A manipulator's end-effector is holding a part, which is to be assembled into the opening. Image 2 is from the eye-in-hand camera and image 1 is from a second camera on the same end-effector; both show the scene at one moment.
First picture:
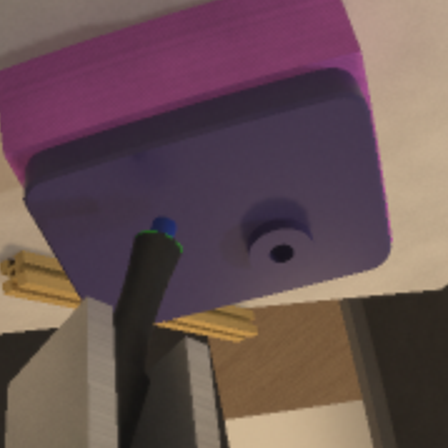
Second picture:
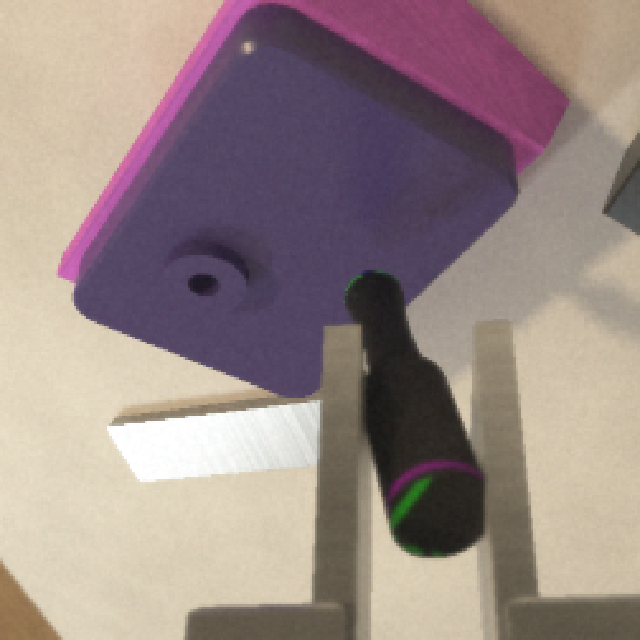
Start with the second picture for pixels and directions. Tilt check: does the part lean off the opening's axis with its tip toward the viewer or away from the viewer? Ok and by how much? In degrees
away, 20°

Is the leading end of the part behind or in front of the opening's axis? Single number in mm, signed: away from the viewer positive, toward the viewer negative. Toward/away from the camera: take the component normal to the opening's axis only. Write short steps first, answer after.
The second picture: tip at (369, 282), opening at (204, 285)
The first picture: tip at (165, 224), opening at (282, 253)
Let g be the gap along the axis, d the offset away from the second picture's camera, and s the offset to the right in the second picture
s ≈ 23.8 mm
In the second picture it looks -3.9 mm out along the axis: 0.74 g + 0.67 d - 0.07 s = -3.9
In the first picture it looks -9.3 mm out along the axis: 0.72 g - 0.34 d - 0.6 s = -9.3
Solving: g = 3.5 mm, d = -7.2 mm
So: -7.2

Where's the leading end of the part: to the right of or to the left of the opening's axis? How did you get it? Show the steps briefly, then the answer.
Tip at (369, 282), opening at (204, 285)
Gap along the axis ≈ 3.5 mm
Pushed straight in, it lands at (369, 265)
Its miss has a component of 163.5 px to the right
Scale that way ≈ 6.88 px/mm
Offset = 163.5 / 6.88 = 23.8 mm
So: right
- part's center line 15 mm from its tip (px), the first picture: (141, 296)
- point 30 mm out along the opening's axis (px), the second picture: (180, 454)
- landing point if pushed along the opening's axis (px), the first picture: (163, 210)

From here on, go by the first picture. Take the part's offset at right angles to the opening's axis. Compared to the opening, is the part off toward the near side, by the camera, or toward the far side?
Toward the near side, 15.4 mm.

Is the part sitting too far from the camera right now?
No

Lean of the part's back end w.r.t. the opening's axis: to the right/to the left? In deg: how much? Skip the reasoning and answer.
left, 20°

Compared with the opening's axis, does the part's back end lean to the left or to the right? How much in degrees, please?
left, 20°

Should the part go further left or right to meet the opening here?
right
